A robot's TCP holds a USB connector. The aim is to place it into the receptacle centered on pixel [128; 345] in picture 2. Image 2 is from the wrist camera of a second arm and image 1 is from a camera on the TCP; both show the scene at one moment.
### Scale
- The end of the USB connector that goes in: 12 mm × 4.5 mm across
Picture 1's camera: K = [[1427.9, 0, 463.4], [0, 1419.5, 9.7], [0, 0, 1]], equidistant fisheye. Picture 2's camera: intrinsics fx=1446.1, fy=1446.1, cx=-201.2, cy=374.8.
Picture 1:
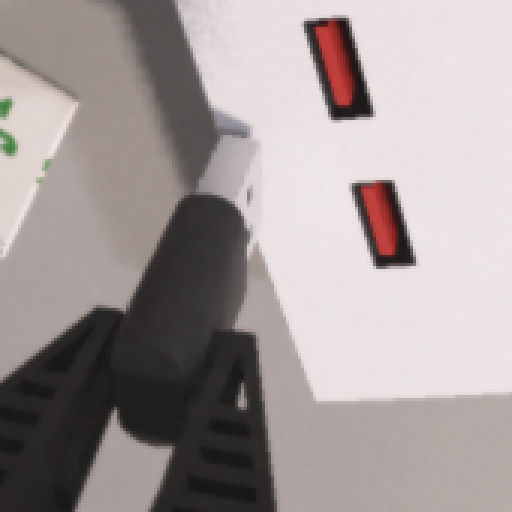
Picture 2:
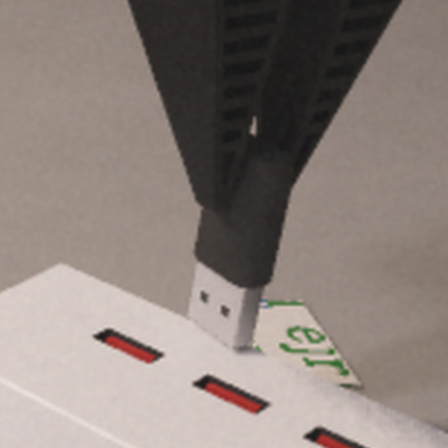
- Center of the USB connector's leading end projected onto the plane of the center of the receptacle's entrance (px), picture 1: [244, 173]
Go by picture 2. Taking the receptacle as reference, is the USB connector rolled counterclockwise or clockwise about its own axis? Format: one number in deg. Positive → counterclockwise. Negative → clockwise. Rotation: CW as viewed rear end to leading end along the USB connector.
-16
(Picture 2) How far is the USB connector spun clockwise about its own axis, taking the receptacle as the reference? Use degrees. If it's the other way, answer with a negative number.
+16
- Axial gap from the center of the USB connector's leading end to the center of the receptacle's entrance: 1 mm
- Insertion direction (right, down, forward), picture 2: [0.01, 0.85, 0.53]
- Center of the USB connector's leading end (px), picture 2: [219, 330]
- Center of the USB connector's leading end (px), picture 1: [242, 180]
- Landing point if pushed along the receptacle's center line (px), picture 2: [218, 336]
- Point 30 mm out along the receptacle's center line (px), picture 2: [149, 185]
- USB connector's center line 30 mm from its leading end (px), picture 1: [161, 367]
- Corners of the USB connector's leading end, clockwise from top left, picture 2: [186, 316], [206, 311], [253, 343], [232, 349]
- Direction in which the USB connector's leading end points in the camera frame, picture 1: [0.13, -0.49, 0.86]
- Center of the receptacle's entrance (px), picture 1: [383, 225]
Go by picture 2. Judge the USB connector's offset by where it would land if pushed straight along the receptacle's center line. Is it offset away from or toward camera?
Away
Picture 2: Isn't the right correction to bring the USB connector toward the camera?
Yes
